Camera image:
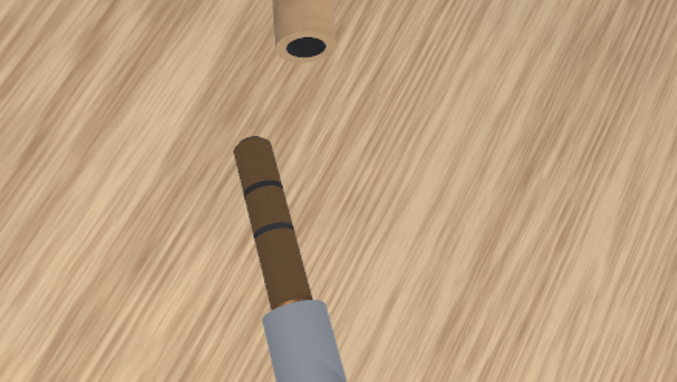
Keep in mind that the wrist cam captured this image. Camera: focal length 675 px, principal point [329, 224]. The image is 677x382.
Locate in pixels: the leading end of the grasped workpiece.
[251, 143]
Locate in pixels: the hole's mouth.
[306, 47]
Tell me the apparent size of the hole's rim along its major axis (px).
40
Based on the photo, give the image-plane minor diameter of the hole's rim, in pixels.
20
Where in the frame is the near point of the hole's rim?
[306, 36]
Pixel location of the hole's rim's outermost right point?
[325, 46]
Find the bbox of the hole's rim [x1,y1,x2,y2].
[286, 36, 325, 57]
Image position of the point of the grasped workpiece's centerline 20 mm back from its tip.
[278, 252]
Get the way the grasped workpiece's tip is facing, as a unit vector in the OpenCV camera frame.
[-0.26, -0.88, 0.41]
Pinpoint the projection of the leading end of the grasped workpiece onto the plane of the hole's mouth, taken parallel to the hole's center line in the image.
[246, 58]
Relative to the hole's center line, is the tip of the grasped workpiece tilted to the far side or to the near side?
Far side
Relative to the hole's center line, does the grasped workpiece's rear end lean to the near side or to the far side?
Near side
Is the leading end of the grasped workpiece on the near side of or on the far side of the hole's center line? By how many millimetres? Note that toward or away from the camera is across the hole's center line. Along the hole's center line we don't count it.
2.6 mm to the far side
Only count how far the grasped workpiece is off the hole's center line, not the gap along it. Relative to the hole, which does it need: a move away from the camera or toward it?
toward
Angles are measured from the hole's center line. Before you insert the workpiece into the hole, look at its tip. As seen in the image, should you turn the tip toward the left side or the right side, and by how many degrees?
The right side, 10 degrees
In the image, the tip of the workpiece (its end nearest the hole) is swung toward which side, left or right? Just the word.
left
